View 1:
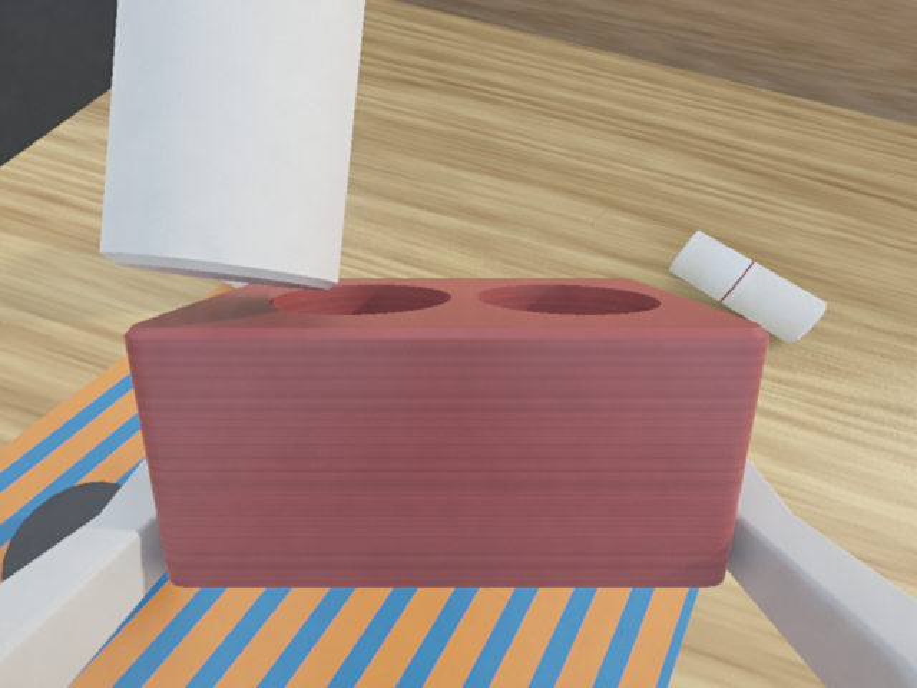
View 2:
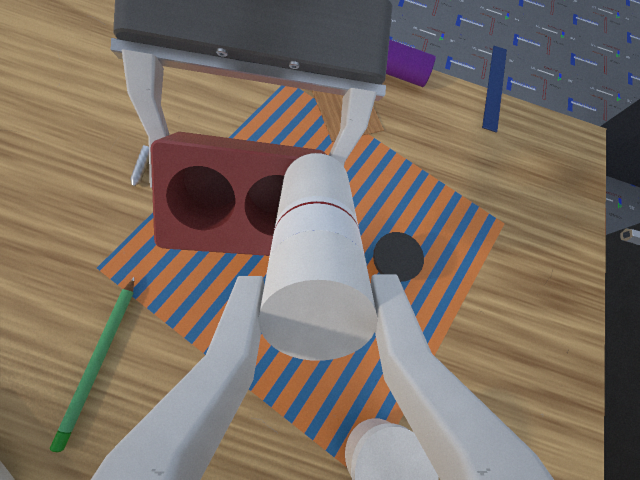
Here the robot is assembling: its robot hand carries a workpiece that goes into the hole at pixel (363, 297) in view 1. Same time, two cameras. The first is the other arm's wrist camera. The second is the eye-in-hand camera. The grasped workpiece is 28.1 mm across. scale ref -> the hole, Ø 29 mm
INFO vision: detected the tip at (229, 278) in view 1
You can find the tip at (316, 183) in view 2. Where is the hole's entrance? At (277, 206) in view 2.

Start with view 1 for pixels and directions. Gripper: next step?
Tilt the workpiece's tail end 9.5 degrees to the left and 10.2 degrees nearer to the camera, pivoting on its tip. Shift the workpiece 18.6 mm to the right and 8.3 mm further from the camera. Then push it straight in.
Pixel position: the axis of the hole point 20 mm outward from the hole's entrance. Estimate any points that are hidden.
(357, 167)
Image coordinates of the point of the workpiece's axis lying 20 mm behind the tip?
(242, 126)
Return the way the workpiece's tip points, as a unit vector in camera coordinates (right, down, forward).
[-0.11, 0.99, 0.04]
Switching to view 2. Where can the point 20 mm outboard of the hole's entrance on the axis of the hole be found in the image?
(278, 221)
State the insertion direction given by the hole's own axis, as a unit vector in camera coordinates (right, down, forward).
[-0.13, -0.39, 0.91]
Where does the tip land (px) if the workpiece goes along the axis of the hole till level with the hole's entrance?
(314, 181)
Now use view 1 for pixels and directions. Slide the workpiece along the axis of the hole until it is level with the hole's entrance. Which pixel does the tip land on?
(233, 313)
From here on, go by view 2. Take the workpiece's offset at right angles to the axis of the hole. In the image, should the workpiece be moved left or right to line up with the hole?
Left
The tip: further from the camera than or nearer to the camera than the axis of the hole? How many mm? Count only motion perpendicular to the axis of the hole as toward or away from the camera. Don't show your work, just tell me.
nearer, 5.6 mm
